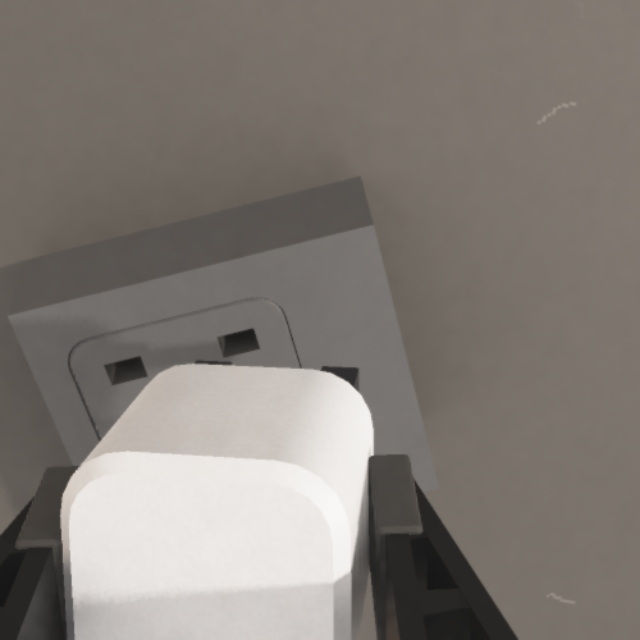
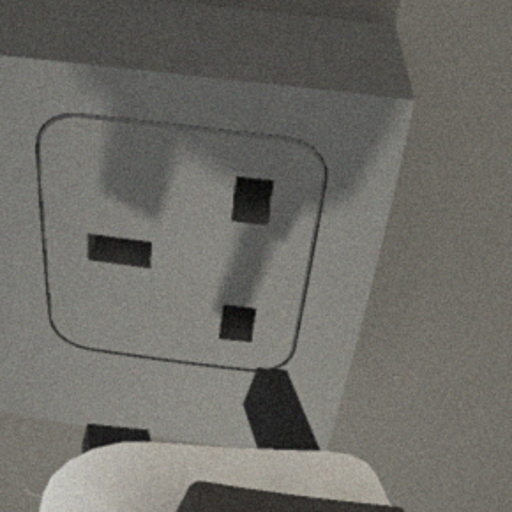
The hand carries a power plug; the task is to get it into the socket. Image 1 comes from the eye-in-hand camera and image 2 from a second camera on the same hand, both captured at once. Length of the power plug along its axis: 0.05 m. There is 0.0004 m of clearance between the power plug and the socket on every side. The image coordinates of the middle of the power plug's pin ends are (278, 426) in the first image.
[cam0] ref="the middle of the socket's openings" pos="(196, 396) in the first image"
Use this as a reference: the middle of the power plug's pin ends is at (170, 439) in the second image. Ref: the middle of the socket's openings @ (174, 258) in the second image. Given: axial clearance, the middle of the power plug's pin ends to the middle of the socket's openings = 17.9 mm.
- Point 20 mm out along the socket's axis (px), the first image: (190, 468)
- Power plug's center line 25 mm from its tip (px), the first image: (246, 499)
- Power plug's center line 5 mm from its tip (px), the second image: (176, 466)
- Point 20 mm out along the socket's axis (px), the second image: (149, 368)
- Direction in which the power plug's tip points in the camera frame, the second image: [-0.19, -0.34, 0.92]
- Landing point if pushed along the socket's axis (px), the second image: (187, 344)
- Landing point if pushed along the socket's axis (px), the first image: (276, 365)
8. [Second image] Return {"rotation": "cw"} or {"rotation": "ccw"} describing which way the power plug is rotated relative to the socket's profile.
{"rotation": "cw"}
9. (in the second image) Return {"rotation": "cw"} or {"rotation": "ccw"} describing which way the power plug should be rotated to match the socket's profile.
{"rotation": "ccw"}
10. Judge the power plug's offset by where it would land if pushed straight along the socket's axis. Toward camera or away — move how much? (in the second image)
16 mm toward the camera.
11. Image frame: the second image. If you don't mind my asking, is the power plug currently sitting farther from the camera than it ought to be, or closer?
farther
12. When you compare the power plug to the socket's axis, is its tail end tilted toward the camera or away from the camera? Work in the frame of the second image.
Toward
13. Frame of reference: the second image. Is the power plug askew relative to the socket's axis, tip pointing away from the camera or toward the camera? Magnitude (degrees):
Away, 11°
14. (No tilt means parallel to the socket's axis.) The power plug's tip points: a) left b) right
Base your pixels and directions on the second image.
a
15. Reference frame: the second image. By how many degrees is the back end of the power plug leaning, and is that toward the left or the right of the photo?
15°, toward the right.
